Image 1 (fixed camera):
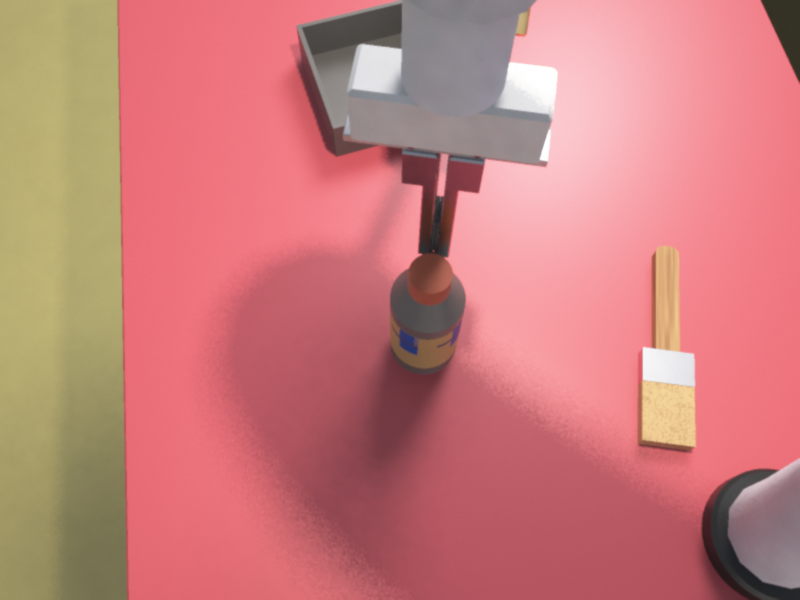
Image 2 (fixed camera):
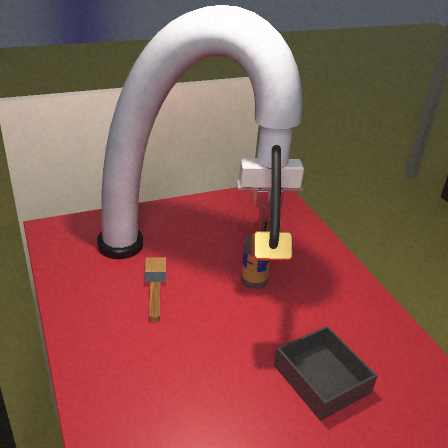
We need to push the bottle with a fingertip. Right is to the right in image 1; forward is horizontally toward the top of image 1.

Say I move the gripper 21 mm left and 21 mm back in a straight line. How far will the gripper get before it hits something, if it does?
About 10 mm
